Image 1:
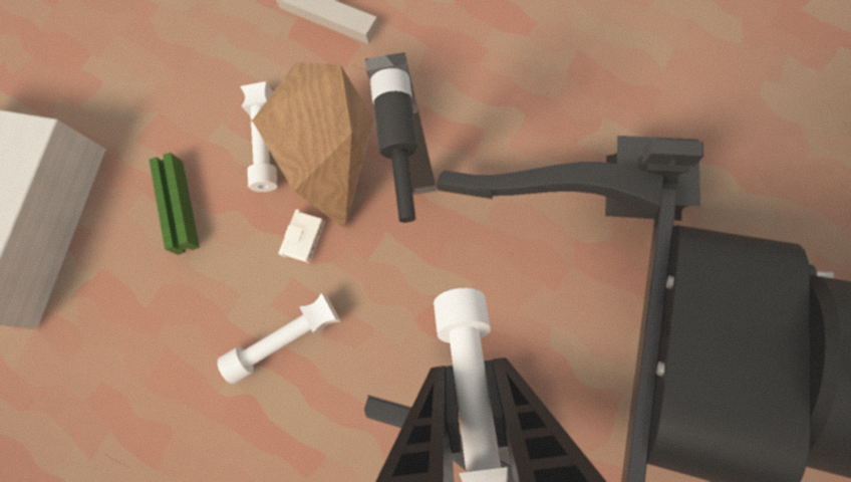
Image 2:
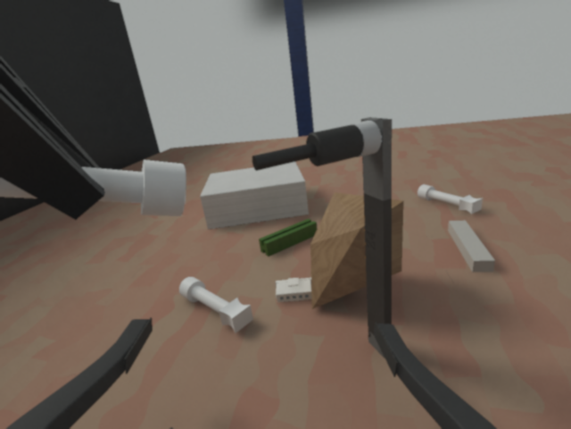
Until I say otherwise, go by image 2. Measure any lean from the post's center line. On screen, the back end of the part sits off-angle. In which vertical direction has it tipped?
Up
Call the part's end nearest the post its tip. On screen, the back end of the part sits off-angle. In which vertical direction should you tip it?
Down
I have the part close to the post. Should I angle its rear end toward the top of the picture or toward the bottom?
Bottom
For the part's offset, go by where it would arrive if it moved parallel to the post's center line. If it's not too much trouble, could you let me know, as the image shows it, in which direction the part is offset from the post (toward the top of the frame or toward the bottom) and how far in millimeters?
Toward the bottom of the frame, 3.1 mm
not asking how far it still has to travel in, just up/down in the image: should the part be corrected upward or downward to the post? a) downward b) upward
b
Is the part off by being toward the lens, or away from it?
Toward the lens, 11.9 mm.
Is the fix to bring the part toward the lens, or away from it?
Away from the lens, 11.9 mm.
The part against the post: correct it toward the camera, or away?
away
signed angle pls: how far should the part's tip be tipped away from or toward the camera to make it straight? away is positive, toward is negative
-5°
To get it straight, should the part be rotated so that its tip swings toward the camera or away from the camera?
Toward the camera
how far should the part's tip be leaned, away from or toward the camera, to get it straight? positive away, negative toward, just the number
-5°
